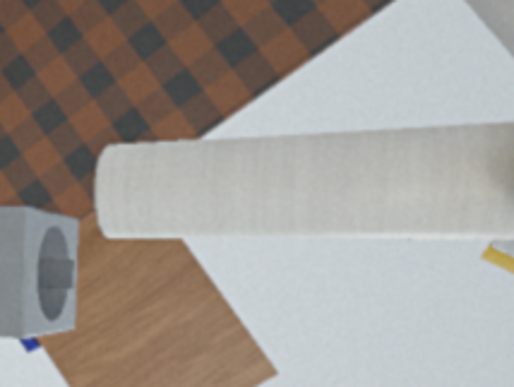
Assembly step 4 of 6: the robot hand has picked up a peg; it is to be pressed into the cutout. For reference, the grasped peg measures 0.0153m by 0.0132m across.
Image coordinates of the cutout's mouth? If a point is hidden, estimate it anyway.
(54, 273)

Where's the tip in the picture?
(106, 192)

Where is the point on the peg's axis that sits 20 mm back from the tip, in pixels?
(257, 187)

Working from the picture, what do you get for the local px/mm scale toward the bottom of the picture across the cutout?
6.7

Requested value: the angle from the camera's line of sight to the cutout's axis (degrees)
70 degrees

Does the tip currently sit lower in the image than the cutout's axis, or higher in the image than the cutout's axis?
Higher

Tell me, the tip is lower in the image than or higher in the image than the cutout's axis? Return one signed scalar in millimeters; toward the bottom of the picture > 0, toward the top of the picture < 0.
-12

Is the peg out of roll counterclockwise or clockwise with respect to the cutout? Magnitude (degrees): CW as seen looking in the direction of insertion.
Clockwise, 10 degrees

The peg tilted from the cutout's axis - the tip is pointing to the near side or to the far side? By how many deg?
0 degrees
